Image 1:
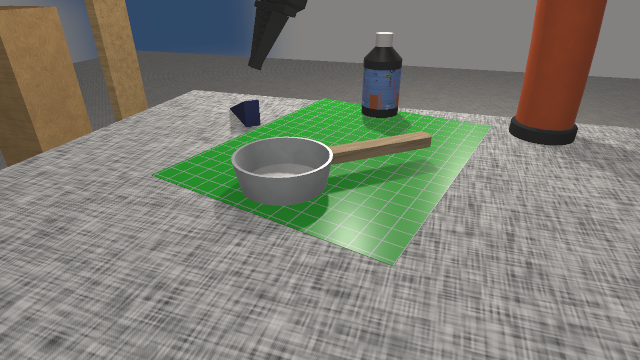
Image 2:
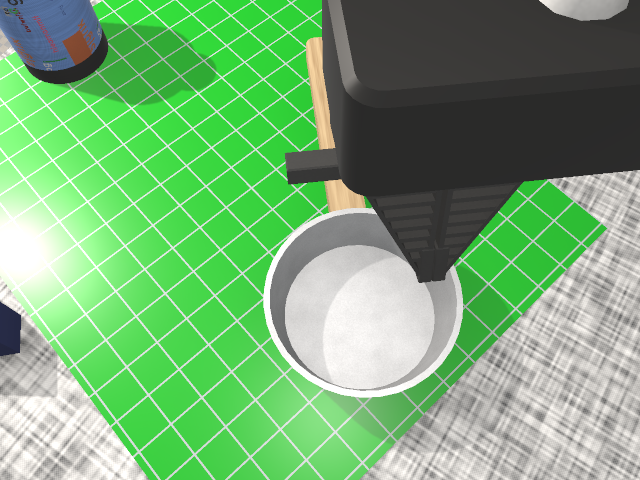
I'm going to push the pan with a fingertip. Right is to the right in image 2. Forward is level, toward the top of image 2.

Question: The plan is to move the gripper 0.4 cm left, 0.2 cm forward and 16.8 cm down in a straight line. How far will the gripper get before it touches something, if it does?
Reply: About 13.2 cm
